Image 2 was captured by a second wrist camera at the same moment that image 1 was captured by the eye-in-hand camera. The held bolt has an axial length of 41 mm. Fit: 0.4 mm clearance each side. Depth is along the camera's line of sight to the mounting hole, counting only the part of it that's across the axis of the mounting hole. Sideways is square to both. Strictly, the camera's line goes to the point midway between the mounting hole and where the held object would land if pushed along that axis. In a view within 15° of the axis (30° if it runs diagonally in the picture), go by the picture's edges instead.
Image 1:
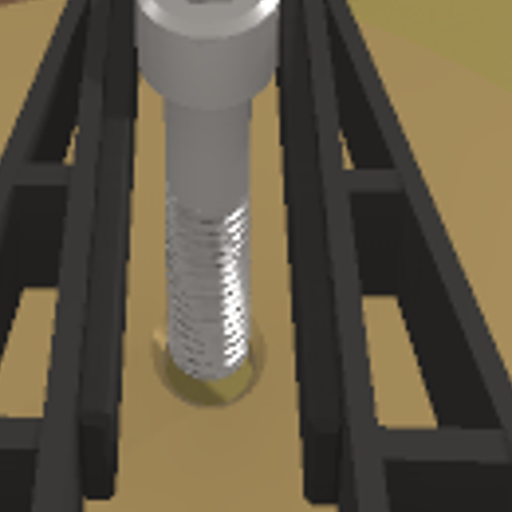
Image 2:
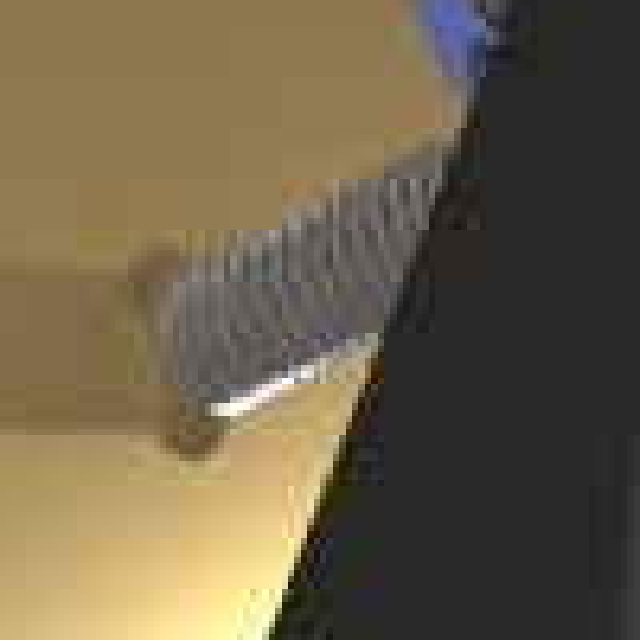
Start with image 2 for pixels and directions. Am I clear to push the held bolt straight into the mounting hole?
Yes. It's lined up and straight, so slide it straight in.

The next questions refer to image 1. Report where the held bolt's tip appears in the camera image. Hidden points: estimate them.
(208, 341)

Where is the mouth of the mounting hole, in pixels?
(208, 348)

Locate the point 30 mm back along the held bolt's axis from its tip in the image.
(207, 85)

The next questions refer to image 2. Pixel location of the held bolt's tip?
(198, 343)

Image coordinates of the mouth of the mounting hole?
(178, 348)

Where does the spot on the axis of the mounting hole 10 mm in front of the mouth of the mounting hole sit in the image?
(328, 273)

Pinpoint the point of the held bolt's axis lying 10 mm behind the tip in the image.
(349, 267)

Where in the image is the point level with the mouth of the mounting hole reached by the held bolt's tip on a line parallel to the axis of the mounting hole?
(177, 353)

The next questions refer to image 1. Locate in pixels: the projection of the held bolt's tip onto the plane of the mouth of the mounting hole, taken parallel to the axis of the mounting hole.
(208, 352)

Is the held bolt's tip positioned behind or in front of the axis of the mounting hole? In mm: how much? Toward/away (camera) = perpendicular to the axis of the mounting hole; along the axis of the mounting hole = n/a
0 mm

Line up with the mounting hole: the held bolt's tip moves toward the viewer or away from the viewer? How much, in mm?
0 mm
